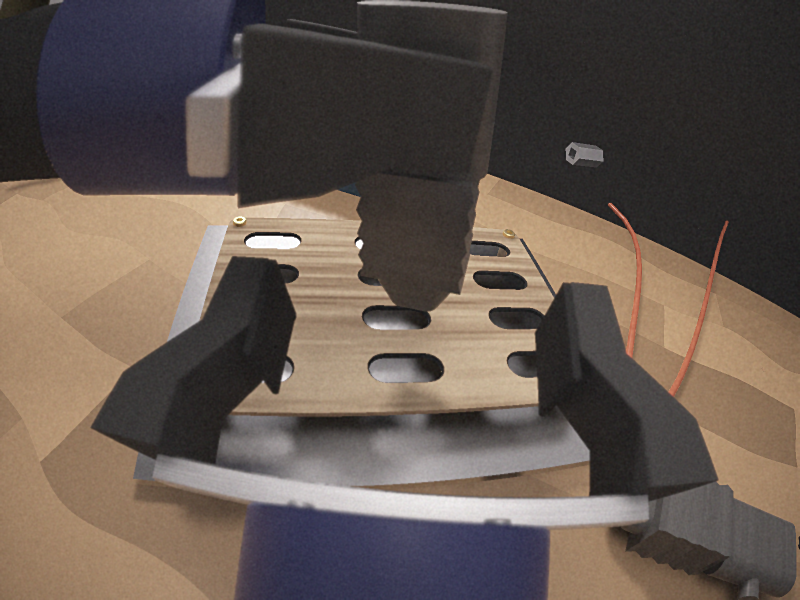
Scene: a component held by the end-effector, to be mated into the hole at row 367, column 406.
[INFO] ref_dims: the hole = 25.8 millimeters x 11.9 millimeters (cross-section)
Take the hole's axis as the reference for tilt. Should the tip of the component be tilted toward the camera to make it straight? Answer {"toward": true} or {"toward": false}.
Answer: {"toward": true}
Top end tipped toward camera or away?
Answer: toward
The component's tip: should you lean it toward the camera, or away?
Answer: toward
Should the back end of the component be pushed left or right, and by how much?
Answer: Right, 6°
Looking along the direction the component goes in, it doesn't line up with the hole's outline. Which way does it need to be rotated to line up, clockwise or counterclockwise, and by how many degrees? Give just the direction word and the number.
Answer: counterclockwise 23
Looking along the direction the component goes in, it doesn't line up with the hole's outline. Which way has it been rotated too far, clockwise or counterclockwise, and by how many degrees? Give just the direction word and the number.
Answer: clockwise 23
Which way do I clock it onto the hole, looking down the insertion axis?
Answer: Counterclockwise
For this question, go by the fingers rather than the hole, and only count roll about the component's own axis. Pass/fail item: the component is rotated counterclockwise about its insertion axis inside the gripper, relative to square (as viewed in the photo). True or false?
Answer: False
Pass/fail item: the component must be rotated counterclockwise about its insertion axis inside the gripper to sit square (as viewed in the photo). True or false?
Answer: True
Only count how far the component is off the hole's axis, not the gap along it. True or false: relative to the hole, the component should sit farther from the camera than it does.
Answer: False
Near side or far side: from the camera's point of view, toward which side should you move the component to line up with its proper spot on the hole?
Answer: Near side
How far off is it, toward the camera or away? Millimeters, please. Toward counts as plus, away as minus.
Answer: -13.5 mm
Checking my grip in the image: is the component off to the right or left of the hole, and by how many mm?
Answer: Left, 2.4 mm
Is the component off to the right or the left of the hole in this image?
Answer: The left
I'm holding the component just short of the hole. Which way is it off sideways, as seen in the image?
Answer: Left.
